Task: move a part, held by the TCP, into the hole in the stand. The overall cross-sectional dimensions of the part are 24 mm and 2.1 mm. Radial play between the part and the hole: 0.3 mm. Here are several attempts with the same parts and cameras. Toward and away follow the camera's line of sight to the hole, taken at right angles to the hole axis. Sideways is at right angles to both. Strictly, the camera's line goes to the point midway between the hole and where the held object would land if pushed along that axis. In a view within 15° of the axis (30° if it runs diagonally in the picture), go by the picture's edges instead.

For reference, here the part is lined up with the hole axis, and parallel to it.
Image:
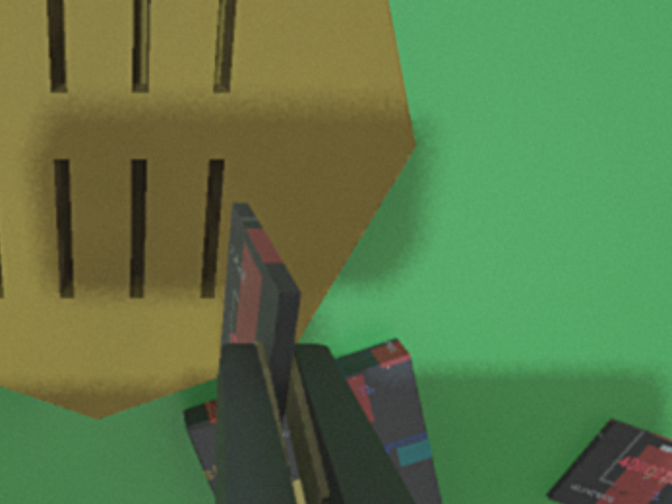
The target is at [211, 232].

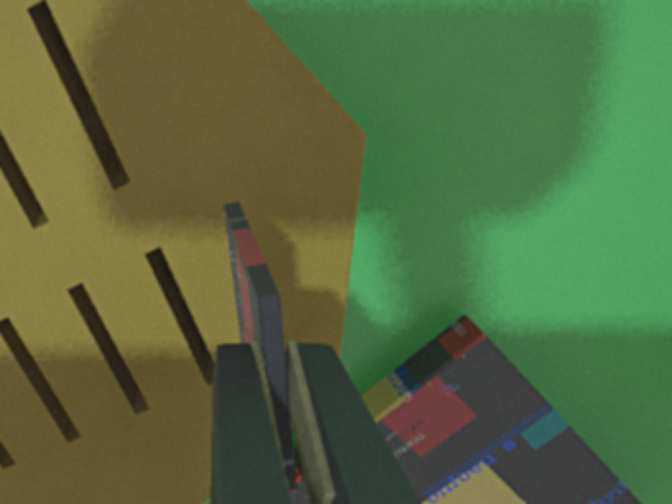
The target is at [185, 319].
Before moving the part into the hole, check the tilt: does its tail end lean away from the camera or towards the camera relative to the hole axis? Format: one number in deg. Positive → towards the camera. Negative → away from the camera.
0
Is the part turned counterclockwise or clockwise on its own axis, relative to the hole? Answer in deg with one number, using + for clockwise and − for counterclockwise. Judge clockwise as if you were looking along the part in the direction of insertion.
+14
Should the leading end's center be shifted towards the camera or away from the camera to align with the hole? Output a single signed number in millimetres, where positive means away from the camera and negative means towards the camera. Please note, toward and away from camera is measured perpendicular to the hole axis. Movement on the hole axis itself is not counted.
+4.8
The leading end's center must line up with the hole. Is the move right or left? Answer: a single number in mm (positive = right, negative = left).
-9.2
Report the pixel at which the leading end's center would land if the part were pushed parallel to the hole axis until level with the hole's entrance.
[235, 273]
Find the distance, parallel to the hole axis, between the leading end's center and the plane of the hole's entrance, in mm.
4.9 mm

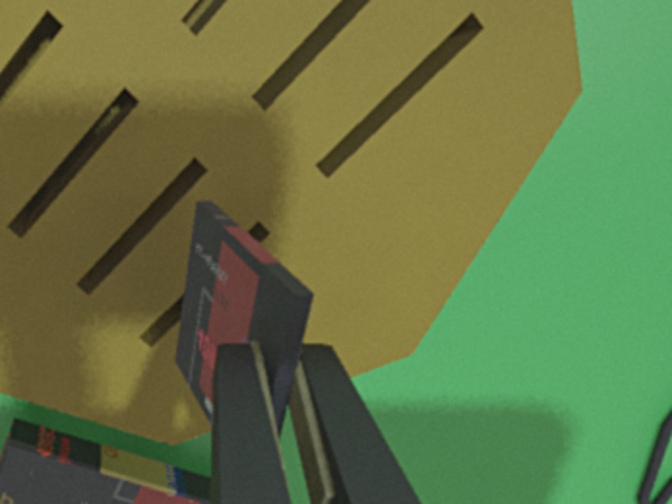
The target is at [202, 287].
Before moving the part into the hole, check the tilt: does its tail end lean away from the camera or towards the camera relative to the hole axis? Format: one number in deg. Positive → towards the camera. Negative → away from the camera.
-4
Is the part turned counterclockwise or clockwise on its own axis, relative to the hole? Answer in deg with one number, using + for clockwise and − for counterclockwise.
-38
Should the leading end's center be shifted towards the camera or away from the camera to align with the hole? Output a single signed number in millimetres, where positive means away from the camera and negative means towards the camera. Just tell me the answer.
+2.4
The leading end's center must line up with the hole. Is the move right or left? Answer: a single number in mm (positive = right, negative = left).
+1.4
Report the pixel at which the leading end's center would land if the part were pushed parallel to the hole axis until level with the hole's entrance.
[189, 275]
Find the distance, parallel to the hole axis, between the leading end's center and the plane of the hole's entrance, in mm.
4.0 mm

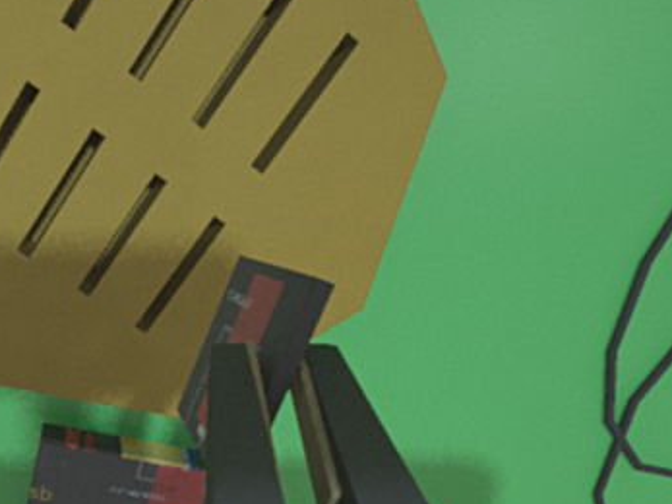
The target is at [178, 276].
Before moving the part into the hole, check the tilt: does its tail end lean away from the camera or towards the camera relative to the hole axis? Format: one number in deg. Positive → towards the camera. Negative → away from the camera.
+7
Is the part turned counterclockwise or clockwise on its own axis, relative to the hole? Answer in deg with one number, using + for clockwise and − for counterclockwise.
-13
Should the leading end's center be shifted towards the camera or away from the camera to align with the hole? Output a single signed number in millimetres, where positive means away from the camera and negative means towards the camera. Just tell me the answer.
-2.0
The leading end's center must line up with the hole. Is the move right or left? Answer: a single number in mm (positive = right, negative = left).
-1.2
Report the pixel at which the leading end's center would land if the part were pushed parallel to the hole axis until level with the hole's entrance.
[189, 283]
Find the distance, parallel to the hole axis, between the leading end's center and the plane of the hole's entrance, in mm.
28.7 mm

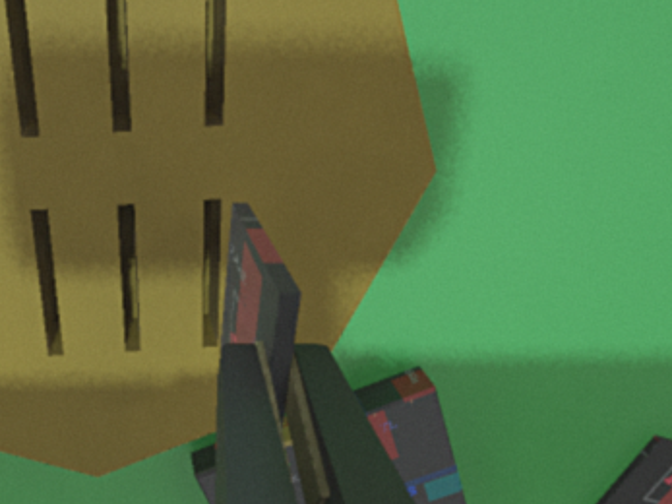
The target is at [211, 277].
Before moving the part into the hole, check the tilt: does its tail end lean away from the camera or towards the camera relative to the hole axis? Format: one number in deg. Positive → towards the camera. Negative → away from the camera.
+2
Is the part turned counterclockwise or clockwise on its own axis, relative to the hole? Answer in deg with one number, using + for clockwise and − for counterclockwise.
+3
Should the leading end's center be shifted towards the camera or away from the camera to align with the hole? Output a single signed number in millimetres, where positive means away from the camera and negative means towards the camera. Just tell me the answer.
+1.7
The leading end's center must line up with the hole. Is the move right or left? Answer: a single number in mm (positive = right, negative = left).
-2.4
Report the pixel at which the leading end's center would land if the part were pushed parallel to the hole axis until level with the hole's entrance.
[222, 261]
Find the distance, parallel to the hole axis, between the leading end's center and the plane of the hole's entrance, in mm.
9.7 mm

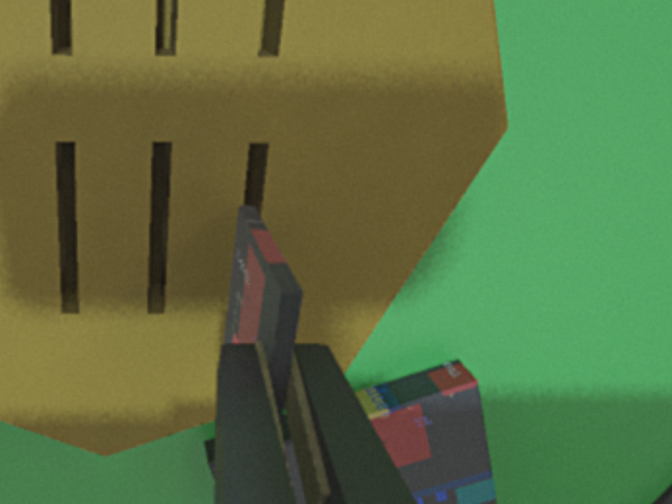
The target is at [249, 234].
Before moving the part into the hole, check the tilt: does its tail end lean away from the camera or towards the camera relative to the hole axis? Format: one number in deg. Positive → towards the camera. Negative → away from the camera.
+1
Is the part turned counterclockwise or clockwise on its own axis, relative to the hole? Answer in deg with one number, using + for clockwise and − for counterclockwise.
+1
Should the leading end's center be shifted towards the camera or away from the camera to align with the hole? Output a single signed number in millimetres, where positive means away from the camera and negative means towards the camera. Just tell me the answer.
-5.7
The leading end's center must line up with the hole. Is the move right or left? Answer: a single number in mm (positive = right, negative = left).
+4.8
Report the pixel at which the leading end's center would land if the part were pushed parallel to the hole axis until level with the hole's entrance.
[234, 283]
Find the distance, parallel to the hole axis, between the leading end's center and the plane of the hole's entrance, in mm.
2.6 mm

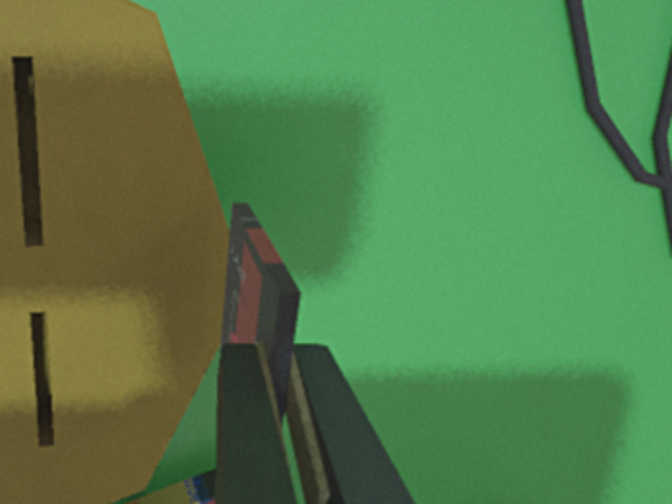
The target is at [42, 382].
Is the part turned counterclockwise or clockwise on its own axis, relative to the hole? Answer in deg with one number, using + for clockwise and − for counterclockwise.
0
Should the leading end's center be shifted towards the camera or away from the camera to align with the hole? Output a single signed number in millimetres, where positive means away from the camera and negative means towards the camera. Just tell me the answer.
+9.7
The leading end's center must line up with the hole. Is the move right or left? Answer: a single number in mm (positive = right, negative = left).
-31.4
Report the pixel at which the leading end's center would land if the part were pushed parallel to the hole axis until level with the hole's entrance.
[220, 270]
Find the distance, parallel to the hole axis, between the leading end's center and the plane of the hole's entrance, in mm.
6.9 mm

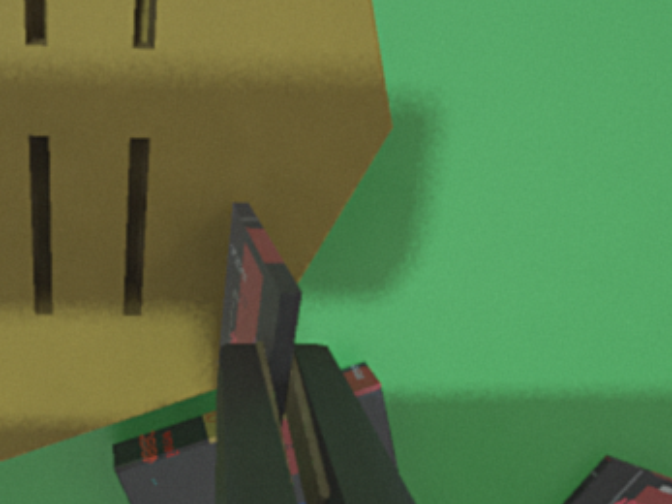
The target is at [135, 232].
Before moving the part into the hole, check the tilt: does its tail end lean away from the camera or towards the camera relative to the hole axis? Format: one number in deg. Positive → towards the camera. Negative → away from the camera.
+1
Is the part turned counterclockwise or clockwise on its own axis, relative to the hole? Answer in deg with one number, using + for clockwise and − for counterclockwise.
-1
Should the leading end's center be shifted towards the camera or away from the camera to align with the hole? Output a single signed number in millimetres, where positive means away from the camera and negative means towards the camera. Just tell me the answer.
-12.4
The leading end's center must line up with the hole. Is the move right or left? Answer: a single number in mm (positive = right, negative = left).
-10.0
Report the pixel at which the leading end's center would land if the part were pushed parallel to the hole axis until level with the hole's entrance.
[232, 286]
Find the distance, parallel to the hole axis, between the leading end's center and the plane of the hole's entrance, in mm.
0.2 mm
